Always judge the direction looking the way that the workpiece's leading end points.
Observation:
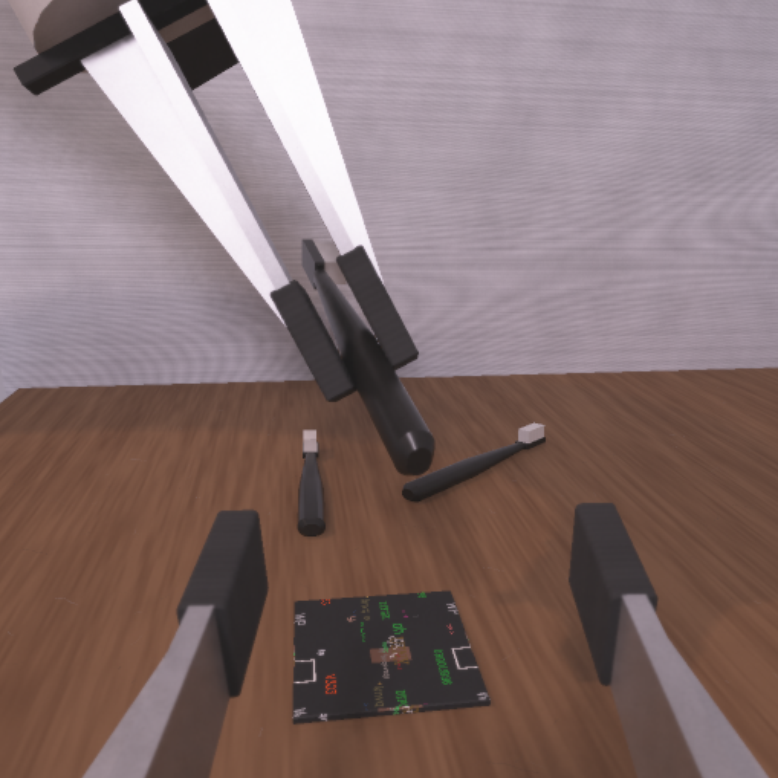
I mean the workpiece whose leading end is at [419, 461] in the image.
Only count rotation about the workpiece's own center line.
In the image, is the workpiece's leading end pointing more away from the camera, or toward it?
toward
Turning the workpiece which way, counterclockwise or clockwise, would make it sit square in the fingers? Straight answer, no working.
clockwise
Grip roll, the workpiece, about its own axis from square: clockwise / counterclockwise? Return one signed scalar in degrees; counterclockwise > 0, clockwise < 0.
29
